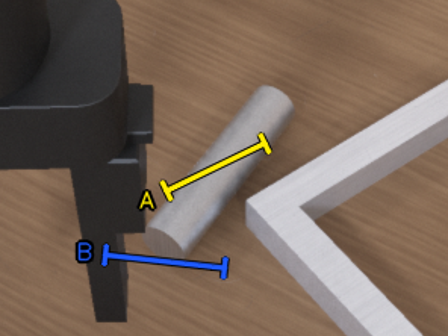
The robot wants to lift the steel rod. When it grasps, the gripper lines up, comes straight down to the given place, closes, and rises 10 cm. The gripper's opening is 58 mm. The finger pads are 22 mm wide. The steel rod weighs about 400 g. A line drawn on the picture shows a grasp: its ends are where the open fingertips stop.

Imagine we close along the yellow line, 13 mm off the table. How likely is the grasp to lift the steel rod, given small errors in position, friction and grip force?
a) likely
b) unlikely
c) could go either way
b
